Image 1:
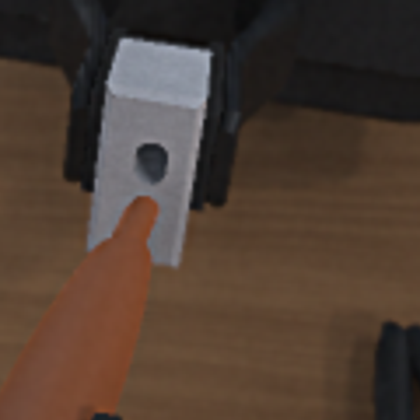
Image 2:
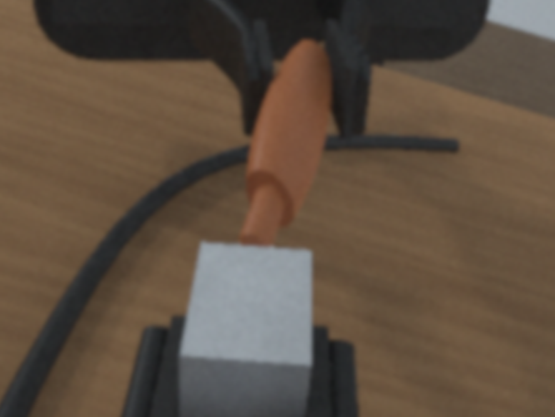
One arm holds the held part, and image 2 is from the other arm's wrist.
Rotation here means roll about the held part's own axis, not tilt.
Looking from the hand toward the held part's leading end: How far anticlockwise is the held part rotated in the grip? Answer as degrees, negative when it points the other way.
-26
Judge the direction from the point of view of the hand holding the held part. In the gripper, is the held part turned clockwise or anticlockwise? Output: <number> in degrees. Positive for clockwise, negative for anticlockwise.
26
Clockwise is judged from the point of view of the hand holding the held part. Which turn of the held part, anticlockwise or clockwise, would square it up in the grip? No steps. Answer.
Anticlockwise
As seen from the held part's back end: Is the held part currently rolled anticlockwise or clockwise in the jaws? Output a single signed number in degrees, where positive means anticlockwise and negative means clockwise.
-26
